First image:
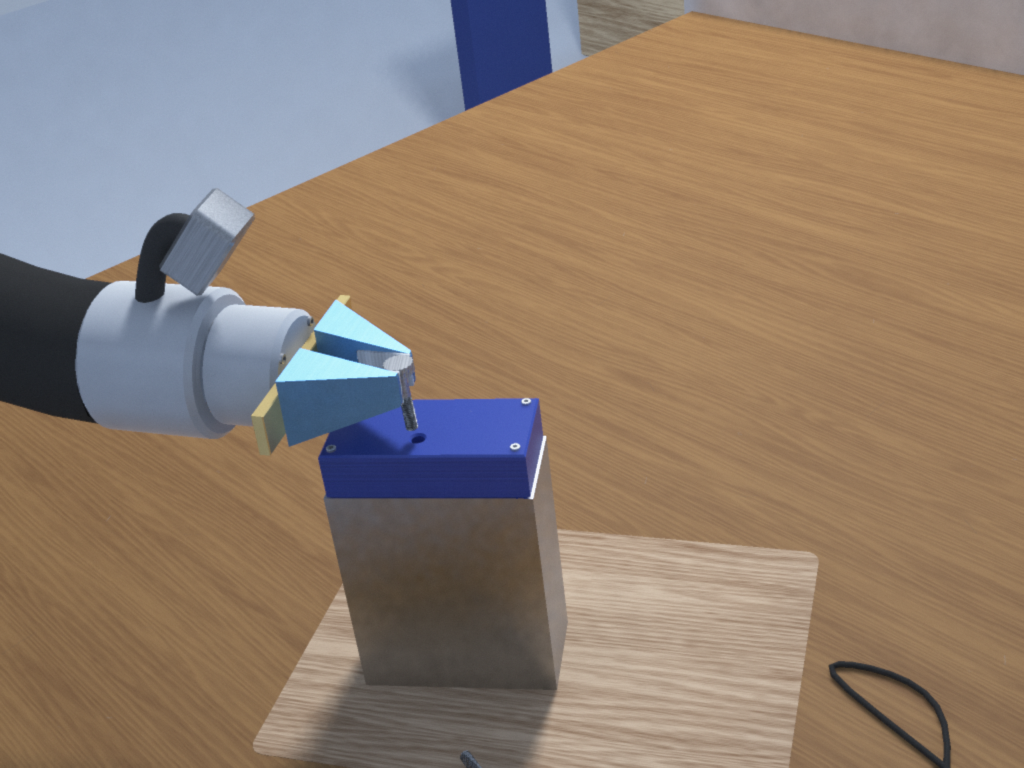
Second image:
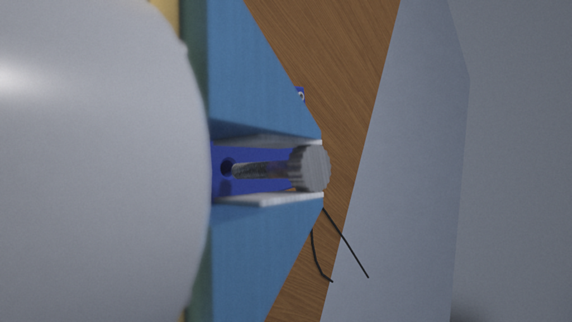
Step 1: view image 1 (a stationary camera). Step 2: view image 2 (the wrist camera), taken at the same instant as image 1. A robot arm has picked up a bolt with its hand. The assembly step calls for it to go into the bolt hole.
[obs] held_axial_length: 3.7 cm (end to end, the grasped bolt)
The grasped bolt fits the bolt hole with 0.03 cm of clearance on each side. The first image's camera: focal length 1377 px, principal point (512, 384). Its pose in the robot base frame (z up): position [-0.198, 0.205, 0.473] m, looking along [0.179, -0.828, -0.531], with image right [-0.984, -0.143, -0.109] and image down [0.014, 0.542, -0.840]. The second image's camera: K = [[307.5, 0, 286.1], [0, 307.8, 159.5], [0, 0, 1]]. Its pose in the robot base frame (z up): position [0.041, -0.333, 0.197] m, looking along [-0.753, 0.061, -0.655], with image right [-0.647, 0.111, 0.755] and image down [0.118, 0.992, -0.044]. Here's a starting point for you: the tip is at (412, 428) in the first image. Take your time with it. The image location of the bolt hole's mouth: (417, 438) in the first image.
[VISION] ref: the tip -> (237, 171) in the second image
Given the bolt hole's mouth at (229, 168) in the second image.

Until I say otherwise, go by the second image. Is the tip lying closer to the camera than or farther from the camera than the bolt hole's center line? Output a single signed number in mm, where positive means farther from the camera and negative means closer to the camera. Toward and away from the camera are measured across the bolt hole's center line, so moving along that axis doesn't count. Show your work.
The second image: tip at (237, 171), bolt hole at (229, 168)
The first image: tip at (412, 428), bolt hole at (417, 438)
Let g be the gap along the axis, d the offset away from the second image's camera, and s the offset downward in the second image
s ≈ 1.1 mm
In the second image it looks 3.0 mm out along the axis: 0.62 g + 0.78 d - 0.01 s = 3.0
In the first image it looks 5.3 mm out along the axis: 0.83 g - 0.22 d - 0.51 s = 5.3
Solving: g = 6.7 mm, d = -1.4 mm
Answer: -1.4

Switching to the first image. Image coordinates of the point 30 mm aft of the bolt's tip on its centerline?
(400, 375)

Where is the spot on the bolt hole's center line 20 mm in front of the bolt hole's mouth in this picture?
(411, 403)

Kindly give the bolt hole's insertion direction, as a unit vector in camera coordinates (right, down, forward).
[0.11, 0.84, 0.53]

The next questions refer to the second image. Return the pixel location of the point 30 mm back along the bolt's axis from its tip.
(298, 168)

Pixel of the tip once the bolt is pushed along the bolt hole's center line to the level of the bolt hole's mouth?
(226, 171)

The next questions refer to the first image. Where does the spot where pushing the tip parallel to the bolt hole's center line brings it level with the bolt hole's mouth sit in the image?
(414, 439)

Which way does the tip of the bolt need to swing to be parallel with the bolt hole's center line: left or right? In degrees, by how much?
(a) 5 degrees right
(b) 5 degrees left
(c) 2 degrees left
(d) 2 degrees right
c

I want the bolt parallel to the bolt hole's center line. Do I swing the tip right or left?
left
